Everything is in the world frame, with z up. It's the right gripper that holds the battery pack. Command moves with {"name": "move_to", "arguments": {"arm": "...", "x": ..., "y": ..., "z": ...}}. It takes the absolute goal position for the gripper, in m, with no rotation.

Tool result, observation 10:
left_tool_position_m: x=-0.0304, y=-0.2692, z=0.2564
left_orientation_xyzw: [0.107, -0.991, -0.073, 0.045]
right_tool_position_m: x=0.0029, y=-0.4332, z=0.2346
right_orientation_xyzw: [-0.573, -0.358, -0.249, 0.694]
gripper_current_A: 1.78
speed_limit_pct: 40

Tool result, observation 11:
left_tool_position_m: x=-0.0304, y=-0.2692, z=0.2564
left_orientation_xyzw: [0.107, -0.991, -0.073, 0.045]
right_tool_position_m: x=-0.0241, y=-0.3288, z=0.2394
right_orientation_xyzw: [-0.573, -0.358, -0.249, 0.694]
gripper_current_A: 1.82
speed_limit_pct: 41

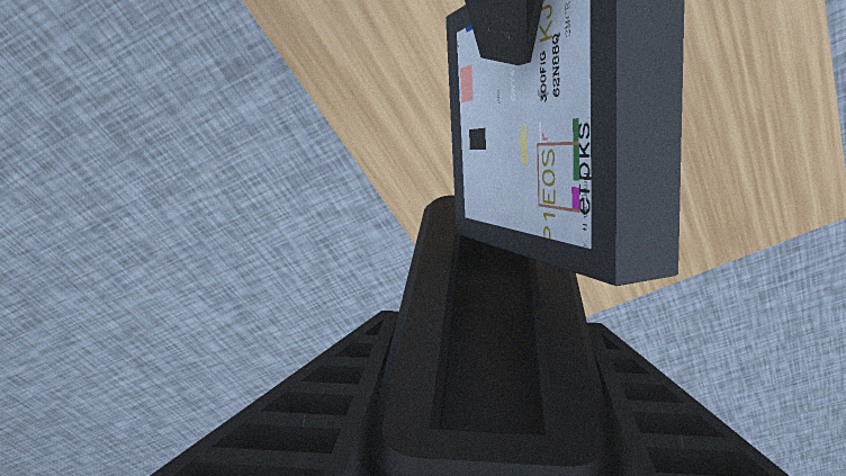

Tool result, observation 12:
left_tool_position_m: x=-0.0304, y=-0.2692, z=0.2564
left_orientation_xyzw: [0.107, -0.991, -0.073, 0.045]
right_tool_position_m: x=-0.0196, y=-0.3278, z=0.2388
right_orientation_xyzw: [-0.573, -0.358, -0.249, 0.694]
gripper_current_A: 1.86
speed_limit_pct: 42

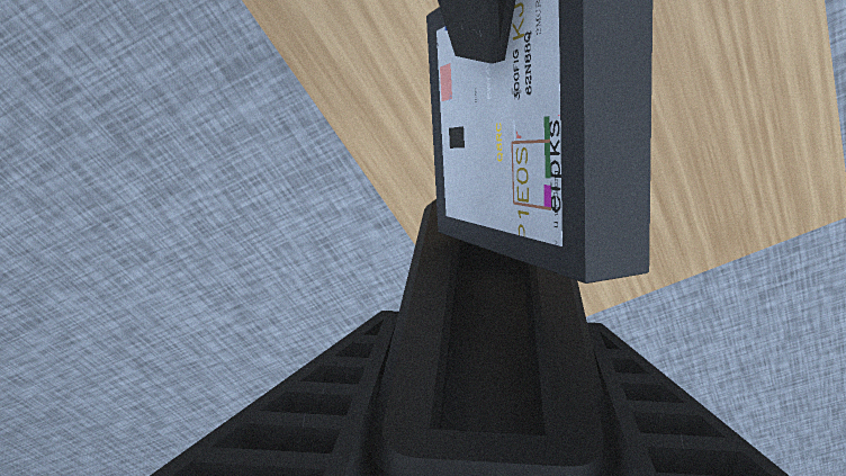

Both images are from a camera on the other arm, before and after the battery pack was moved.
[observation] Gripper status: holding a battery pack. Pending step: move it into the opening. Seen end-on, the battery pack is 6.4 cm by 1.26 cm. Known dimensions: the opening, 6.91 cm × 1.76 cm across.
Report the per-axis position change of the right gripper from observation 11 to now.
x=0.0045, y=0.0010, z=-0.0006

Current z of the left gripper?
0.2564 m

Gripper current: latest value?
1.86 A
